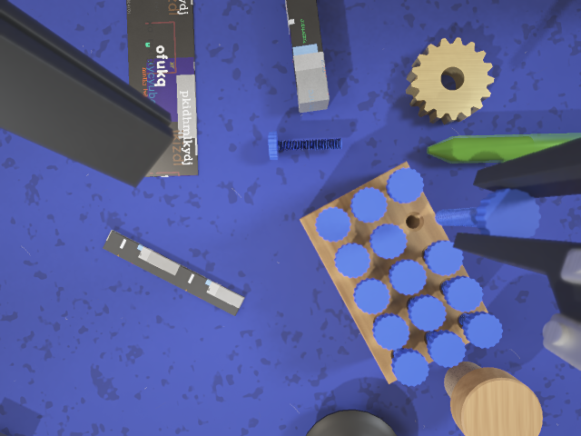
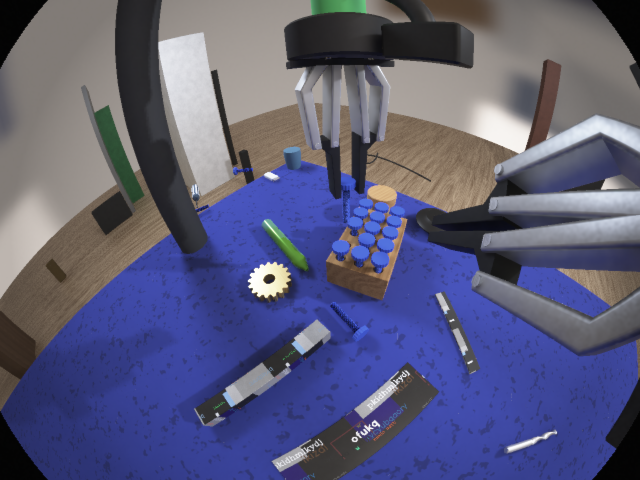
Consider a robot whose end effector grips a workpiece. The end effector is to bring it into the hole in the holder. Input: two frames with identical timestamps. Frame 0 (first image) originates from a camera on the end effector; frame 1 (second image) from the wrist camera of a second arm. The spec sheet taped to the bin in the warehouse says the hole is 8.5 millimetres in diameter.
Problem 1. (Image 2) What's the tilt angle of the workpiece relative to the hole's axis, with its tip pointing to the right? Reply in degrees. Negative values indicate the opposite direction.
1

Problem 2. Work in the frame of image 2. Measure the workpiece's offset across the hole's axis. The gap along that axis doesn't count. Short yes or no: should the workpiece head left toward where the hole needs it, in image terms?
No

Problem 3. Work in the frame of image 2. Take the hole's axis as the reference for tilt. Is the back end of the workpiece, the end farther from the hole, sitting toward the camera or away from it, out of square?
Away from it

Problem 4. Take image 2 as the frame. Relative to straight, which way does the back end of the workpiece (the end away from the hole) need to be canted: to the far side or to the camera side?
Camera side

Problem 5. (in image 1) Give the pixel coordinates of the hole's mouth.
(413, 221)

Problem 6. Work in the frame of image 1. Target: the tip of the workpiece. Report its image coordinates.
(442, 217)

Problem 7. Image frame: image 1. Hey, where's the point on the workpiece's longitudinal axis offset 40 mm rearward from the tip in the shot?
(494, 217)

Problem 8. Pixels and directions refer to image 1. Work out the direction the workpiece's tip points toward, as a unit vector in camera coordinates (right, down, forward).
[-0.01, -0.03, 1.00]

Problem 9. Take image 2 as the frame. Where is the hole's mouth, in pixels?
(347, 244)

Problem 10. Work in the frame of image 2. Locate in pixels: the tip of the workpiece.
(346, 221)

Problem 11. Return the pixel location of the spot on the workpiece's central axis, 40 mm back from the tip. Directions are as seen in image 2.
(346, 189)

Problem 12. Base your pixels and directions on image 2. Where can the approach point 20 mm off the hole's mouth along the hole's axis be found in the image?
(348, 232)

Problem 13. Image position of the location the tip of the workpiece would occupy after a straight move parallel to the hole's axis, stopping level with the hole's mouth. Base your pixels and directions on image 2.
(345, 244)

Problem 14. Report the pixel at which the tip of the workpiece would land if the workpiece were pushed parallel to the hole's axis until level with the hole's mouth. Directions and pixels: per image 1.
(416, 218)

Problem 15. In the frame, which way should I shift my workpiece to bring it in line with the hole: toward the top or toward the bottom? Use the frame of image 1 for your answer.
bottom

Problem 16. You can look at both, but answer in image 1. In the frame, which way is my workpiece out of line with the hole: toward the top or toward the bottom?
top
